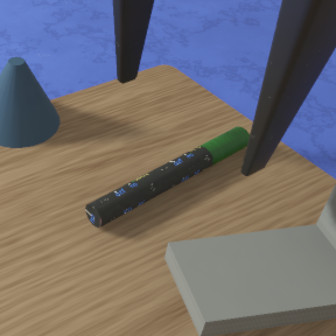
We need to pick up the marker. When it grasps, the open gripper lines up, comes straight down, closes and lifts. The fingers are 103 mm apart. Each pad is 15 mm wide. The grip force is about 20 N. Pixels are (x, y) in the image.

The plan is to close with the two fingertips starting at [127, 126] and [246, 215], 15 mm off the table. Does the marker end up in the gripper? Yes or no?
No
